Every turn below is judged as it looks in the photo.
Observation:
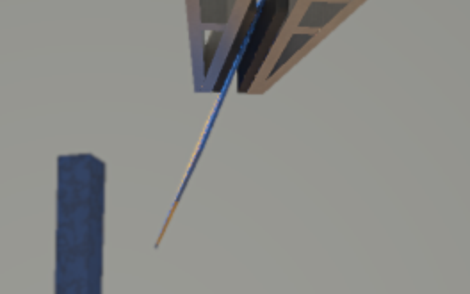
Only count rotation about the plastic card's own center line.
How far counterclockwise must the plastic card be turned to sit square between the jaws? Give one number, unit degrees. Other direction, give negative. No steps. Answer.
+21.1
